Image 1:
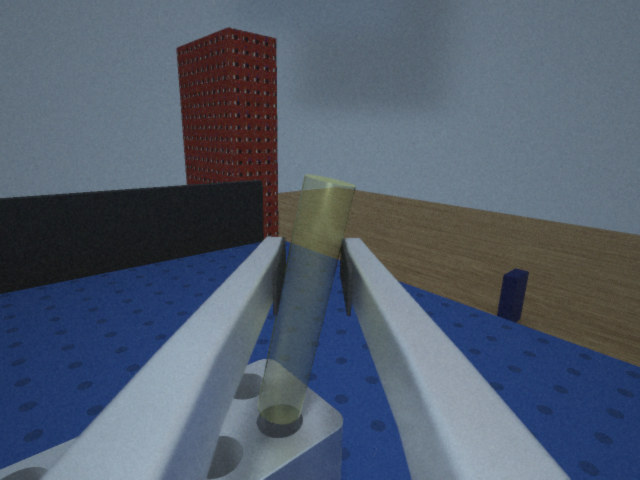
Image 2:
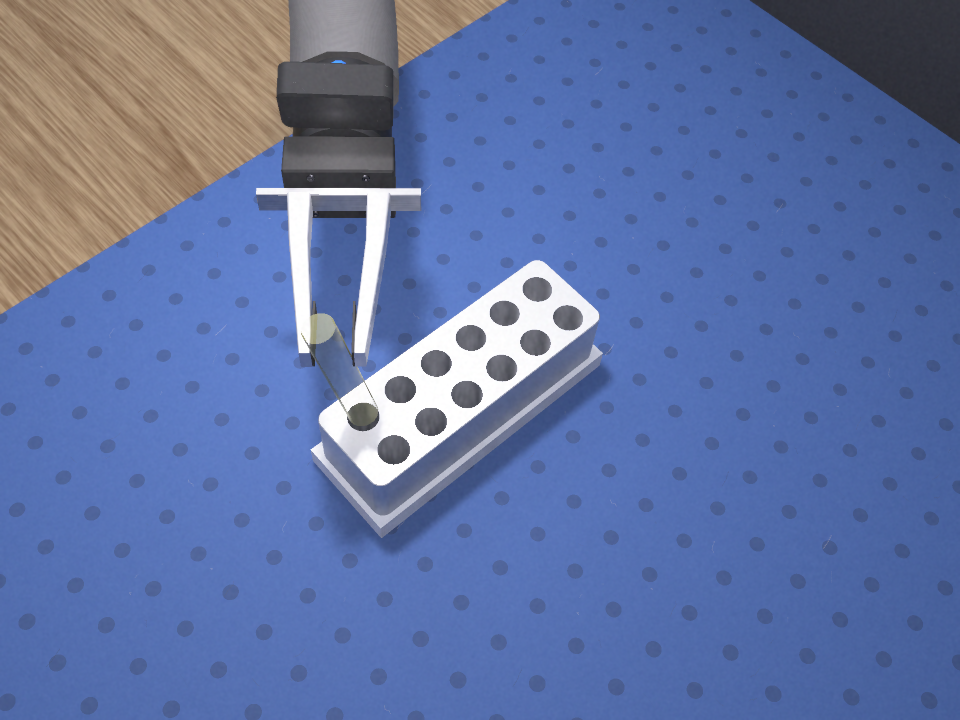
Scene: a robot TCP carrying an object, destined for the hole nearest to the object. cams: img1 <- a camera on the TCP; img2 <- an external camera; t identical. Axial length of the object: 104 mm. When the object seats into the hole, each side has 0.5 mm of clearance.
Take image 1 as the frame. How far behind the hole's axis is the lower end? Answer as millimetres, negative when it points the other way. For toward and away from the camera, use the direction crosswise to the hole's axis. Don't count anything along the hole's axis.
+0.2

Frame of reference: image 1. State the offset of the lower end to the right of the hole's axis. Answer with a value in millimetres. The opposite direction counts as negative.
-0.4

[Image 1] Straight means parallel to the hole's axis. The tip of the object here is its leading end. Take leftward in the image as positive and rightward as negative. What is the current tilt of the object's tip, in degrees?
11°

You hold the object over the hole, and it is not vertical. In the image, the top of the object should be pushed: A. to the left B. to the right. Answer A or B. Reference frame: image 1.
A
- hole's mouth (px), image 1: [280, 420]
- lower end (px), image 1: [279, 409]
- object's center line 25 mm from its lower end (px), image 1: [289, 360]
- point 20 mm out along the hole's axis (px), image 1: [279, 381]
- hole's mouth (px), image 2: [363, 416]
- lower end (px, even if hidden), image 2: [363, 412]
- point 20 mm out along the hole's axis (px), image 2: [361, 401]
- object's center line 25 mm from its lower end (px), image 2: [353, 394]
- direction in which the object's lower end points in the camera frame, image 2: [0.15, 0.49, 0.86]
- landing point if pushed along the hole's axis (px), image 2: [363, 416]
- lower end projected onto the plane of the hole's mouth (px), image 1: [279, 419]
